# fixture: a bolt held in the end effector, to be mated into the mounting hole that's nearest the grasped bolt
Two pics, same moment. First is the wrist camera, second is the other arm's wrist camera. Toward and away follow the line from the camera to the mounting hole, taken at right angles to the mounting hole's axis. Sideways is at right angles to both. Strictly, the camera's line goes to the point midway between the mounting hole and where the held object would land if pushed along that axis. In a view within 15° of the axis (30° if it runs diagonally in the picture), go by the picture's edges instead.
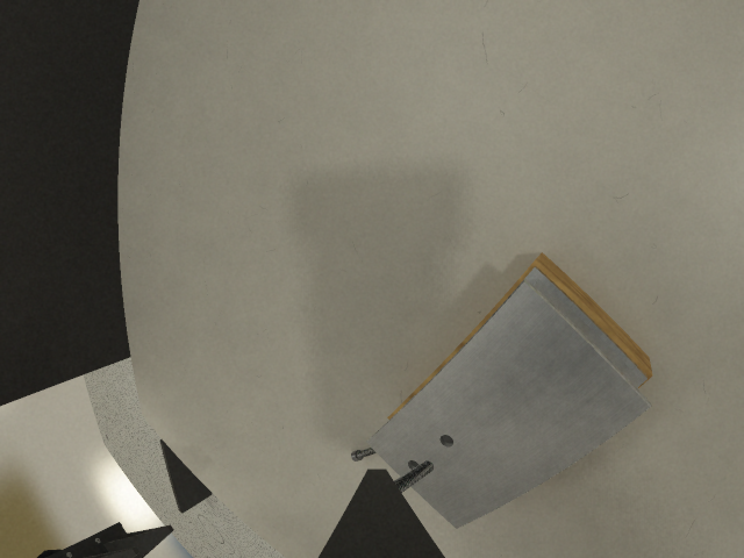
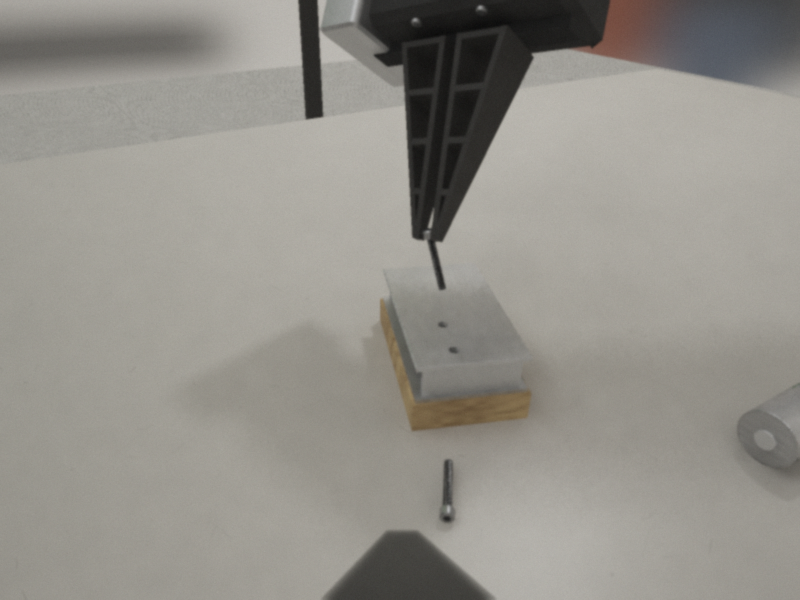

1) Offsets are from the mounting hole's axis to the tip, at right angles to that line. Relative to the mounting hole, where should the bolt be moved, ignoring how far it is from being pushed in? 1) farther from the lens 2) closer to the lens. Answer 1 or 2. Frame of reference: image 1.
1
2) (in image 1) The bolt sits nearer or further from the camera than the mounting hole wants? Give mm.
Nearer, 3.2 mm.
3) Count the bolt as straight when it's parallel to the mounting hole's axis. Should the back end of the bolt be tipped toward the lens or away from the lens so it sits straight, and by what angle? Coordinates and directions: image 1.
Away from the lens, 16°
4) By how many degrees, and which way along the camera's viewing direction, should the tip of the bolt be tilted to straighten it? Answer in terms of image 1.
16° toward the camera
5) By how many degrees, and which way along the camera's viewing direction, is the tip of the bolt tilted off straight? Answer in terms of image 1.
16° away from the camera
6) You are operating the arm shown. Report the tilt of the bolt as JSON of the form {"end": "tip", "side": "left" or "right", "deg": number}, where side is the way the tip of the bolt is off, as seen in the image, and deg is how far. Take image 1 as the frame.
{"end": "tip", "side": "right", "deg": 9}
